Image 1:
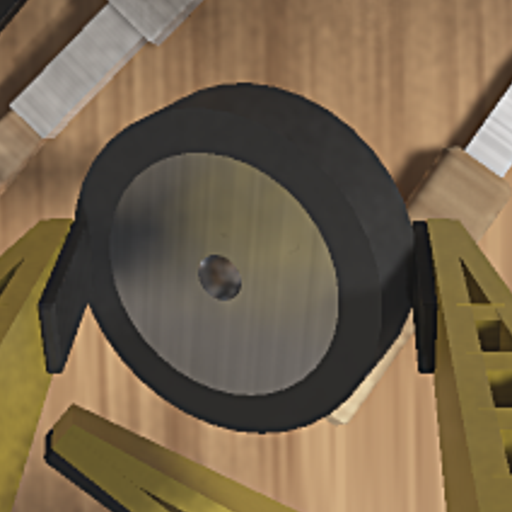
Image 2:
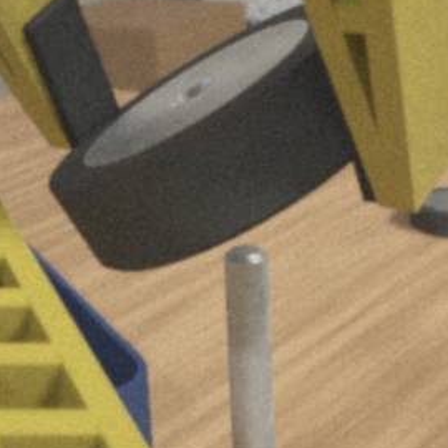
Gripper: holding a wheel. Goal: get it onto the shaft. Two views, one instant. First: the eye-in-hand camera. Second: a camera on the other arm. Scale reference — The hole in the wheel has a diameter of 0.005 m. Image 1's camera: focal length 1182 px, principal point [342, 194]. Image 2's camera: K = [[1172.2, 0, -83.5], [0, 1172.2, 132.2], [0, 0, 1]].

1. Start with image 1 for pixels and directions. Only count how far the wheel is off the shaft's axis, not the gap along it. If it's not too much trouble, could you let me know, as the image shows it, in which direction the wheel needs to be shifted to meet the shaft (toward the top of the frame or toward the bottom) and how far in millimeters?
Toward the top of the frame, 2 mm

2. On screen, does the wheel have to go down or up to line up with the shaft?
Up

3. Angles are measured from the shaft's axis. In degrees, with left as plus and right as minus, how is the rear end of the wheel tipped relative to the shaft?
+24°

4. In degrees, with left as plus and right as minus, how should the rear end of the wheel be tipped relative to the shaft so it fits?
-24°

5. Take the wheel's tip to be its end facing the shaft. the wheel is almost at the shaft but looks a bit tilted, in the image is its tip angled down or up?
its tip is angled up.

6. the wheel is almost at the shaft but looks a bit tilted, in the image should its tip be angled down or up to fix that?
its tip should be angled down.

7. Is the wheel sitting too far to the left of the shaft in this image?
No

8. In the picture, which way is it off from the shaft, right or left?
right
